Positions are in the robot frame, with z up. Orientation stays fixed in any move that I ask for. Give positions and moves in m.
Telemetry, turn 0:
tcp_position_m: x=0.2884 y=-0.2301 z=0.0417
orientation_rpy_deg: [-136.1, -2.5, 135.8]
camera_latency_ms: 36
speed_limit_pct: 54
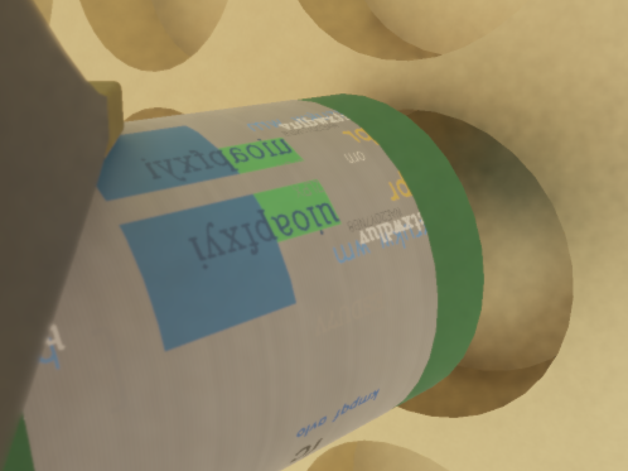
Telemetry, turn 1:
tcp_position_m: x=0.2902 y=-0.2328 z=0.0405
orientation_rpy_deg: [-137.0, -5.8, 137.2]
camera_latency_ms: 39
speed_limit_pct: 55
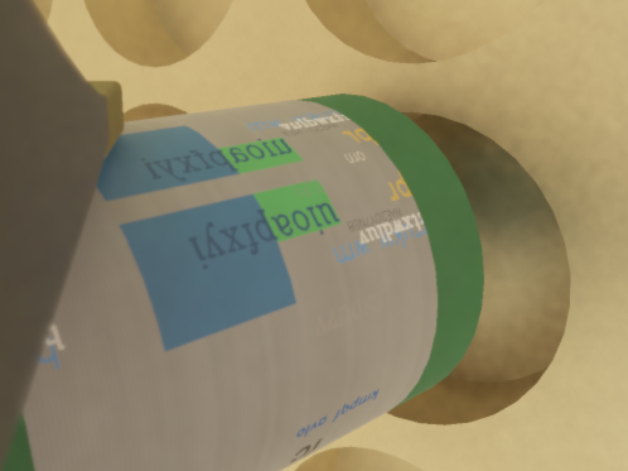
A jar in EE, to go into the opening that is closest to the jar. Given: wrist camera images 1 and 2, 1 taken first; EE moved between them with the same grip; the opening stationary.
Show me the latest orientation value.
[-137.0, -5.8, 137.2]

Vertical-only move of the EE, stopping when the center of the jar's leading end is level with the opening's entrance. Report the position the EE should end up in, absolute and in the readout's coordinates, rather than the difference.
x=0.2902 y=-0.2328 z=0.0340

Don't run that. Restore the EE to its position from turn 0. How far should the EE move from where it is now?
x=-0.0018 y=0.0027 z=0.0012

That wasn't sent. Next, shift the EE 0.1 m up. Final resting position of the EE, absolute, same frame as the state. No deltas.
x=0.2902 y=-0.2328 z=0.1405
